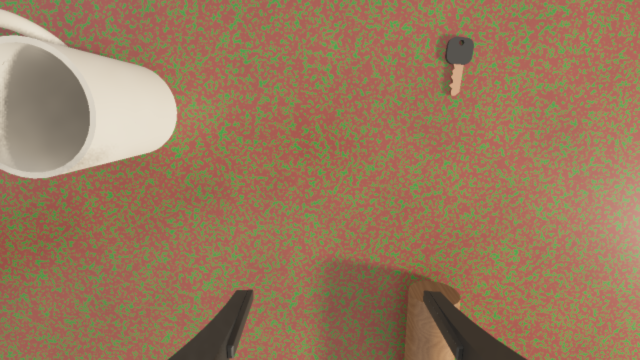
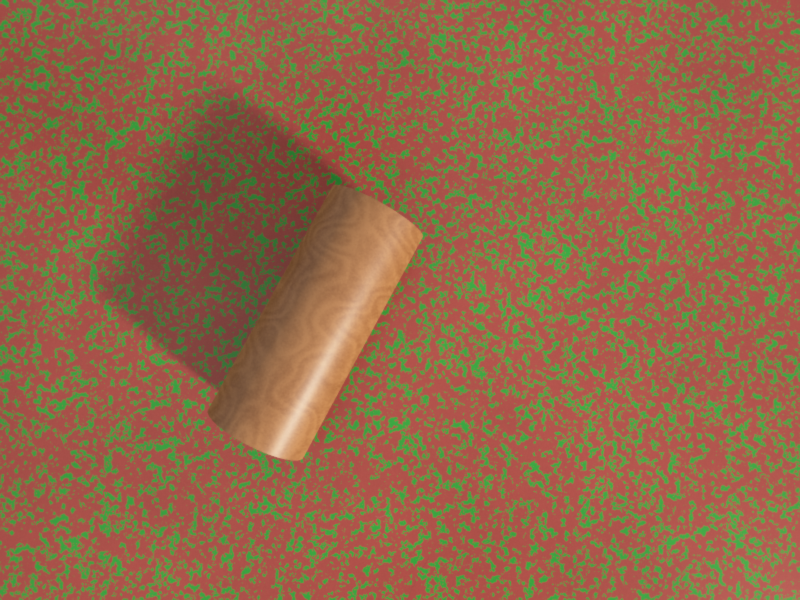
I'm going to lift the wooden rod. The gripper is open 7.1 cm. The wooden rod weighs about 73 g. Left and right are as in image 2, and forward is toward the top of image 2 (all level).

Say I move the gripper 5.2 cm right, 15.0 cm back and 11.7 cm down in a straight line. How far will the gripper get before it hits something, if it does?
About 18.5 cm
